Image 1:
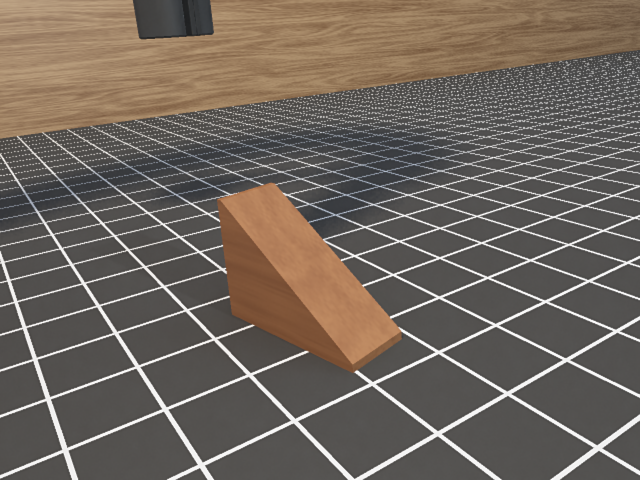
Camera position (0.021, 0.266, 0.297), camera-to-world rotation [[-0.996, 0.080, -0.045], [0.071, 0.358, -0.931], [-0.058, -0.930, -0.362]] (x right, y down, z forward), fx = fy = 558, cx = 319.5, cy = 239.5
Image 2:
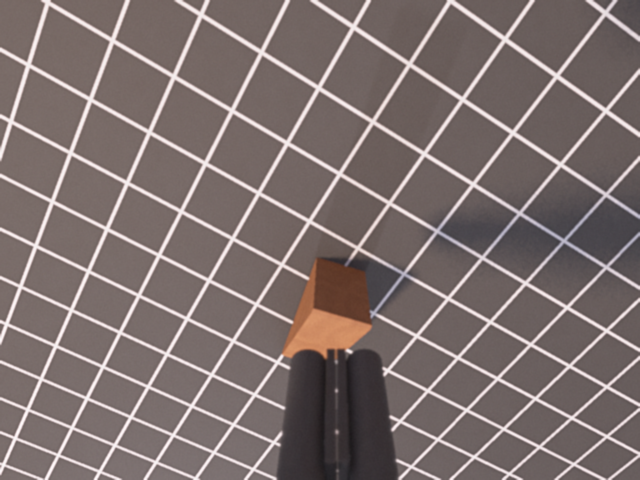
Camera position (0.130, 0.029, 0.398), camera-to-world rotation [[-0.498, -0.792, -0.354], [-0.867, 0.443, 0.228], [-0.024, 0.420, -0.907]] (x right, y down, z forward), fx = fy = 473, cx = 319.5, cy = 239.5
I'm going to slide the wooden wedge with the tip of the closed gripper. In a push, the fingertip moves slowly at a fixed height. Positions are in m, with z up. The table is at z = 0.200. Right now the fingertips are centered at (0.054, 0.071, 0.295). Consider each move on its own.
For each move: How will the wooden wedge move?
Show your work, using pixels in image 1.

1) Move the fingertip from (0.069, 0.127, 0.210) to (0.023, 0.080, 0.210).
Center of mass: (291, 279)
Path: (137, 360) to (294, 277)
Looking along the push, its line passes 0.008 m left of the center of mass.
Pushing on the left turns it clockwise.
Answer: It slides, and turns clockwise by about 50° (seen from above).

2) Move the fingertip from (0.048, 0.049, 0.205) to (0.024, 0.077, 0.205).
Center of mass: (291, 279)
Path: (232, 264) to (292, 288)
Looking along the push, its line passes 0.010 m left of the center of mass.
Pushing on the left turns it clockwise.
Answer: It slides, and turns clockwise by about 10° (seen from above).
